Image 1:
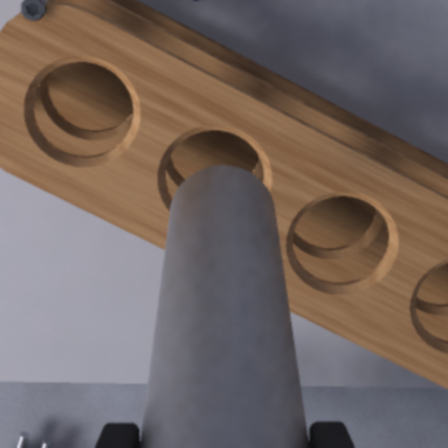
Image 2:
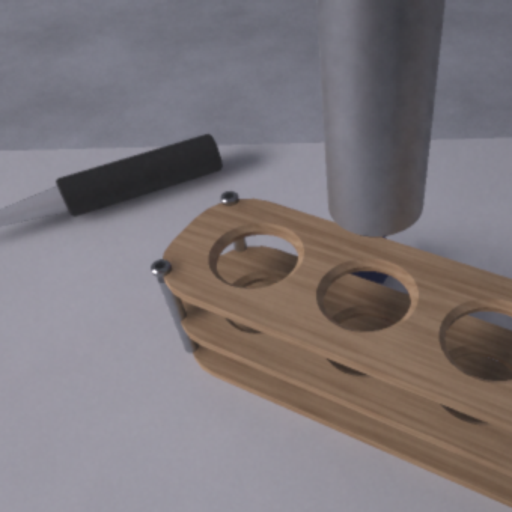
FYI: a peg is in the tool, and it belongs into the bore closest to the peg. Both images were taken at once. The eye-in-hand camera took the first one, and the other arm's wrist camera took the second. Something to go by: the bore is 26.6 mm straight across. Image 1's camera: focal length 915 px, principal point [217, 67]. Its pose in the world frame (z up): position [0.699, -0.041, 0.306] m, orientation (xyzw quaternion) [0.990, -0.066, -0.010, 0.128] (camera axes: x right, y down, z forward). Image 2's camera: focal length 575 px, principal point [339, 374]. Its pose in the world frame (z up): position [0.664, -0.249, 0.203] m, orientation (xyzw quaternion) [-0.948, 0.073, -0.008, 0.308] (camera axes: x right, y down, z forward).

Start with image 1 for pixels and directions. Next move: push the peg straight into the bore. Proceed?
No. Move the peg 2.0 mm left and 3.1 mm away from the camera. Then guide it straight in.
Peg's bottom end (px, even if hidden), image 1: [222, 211]
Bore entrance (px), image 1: [214, 179]
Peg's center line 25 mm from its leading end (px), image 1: [223, 259]
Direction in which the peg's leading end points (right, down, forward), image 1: [0.00, -0.25, 0.97]
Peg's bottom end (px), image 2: [375, 211]
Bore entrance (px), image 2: [367, 293]
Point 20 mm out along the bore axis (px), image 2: [367, 241]
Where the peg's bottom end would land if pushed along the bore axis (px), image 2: [373, 286]
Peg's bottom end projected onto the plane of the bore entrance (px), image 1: [222, 168]
